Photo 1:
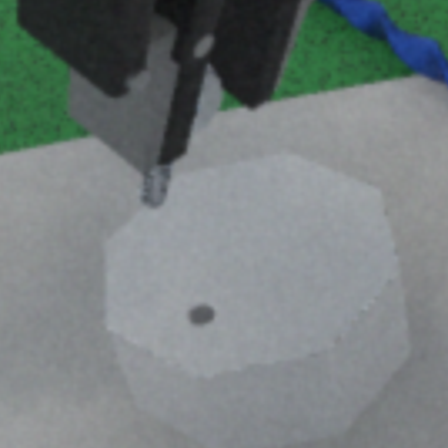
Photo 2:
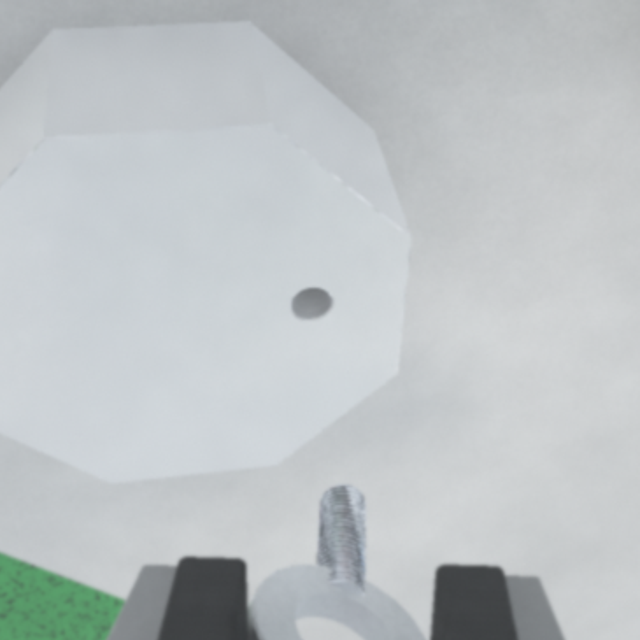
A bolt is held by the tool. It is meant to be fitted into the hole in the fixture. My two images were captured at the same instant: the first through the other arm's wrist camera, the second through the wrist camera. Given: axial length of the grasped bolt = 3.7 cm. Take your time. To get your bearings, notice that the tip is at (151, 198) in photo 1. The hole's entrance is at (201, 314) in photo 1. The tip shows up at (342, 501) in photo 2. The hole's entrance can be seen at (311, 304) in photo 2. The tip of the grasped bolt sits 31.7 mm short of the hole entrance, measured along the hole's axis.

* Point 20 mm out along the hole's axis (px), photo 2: (333, 403)
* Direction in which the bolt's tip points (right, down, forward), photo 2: [0.01, -0.41, 0.91]

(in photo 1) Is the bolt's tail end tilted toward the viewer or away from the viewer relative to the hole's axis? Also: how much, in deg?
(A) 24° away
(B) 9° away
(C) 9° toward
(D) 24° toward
C

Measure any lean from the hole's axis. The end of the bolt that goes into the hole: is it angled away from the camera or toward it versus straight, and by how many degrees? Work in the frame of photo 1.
Away from the camera, 9°

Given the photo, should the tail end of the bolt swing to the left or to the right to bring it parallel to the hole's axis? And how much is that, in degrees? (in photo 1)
20° left

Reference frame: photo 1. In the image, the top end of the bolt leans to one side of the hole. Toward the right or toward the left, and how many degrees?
Toward the right, 20°
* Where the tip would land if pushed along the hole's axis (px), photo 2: (307, 334)
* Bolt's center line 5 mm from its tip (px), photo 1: (155, 181)
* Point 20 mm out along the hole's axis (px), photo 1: (182, 250)
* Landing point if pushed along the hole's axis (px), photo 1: (183, 302)

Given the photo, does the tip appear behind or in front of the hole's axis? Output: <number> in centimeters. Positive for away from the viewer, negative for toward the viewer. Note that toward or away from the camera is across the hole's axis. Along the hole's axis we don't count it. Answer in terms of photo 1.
0.5

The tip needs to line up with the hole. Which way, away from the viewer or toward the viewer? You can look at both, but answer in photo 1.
Toward
